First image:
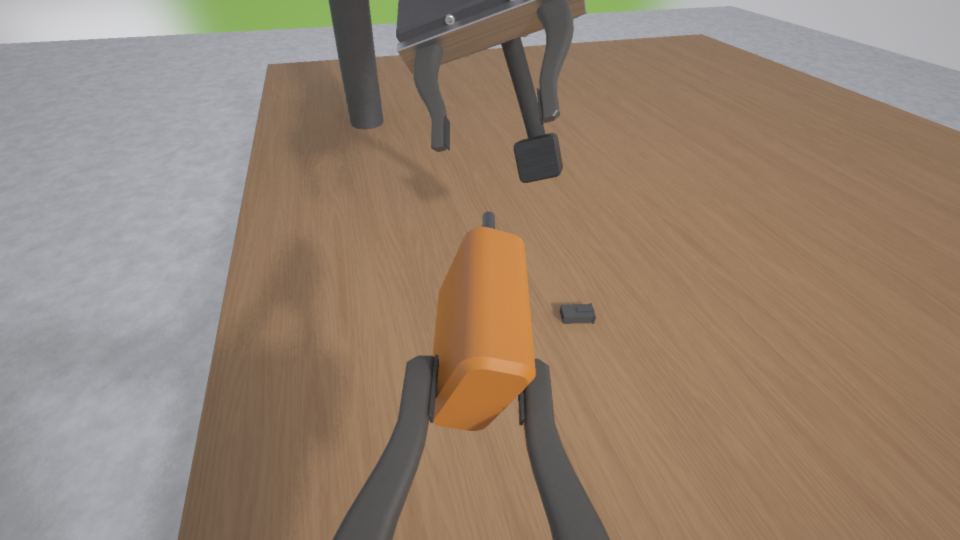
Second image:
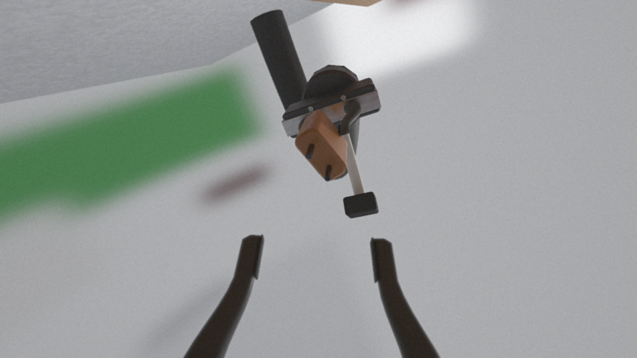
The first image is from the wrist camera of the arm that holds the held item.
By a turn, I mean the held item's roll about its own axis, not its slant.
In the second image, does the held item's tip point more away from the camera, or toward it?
toward

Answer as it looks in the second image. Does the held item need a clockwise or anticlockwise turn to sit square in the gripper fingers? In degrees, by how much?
19° clockwise

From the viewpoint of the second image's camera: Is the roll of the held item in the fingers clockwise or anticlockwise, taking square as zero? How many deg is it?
19° anticlockwise
